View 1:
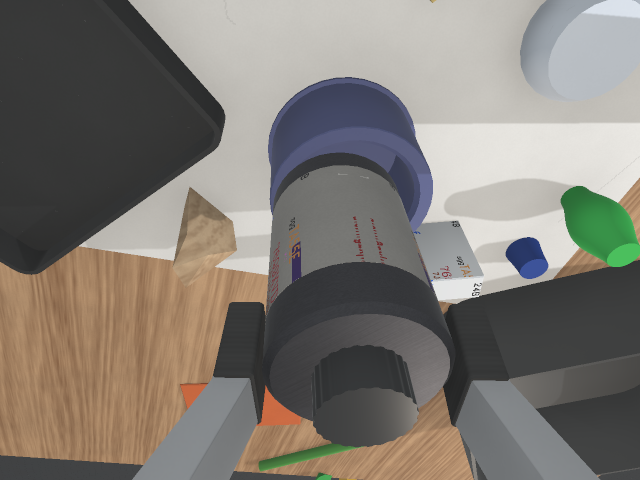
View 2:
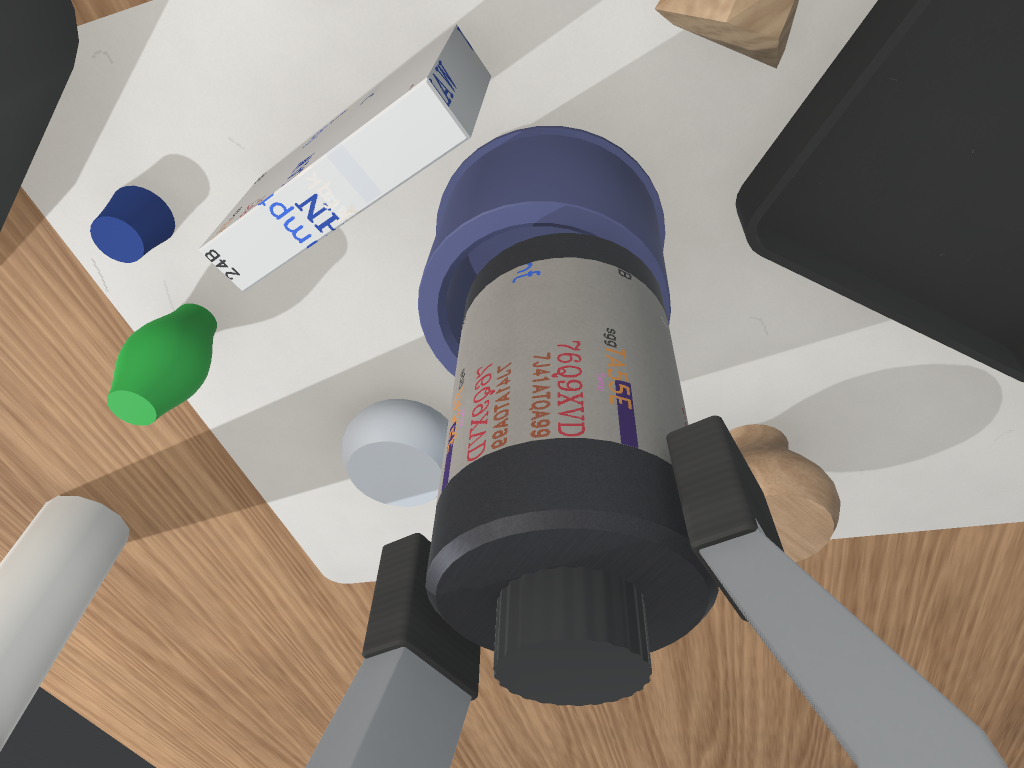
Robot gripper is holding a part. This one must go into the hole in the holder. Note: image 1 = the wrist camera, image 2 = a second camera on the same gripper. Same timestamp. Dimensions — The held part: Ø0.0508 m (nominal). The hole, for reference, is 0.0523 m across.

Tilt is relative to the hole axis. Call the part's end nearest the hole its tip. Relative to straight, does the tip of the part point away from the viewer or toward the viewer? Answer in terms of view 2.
toward
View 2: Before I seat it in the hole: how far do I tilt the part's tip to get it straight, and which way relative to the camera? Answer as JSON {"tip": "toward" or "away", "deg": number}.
{"tip": "away", "deg": 3}
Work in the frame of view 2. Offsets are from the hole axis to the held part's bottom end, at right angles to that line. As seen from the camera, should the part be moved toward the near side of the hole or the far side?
far
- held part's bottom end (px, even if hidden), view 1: (336, 207)
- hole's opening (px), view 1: (351, 202)
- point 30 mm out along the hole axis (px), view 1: (361, 251)
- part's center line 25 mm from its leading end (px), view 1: (341, 245)
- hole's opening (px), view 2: (542, 318)
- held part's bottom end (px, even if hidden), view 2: (563, 314)
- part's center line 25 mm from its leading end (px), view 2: (565, 381)
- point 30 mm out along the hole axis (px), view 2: (536, 393)
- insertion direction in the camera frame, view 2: [0.08, -0.65, 0.75]
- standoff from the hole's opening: 2.9 mm
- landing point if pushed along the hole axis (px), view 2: (563, 308)
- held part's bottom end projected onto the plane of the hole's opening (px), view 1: (335, 203)
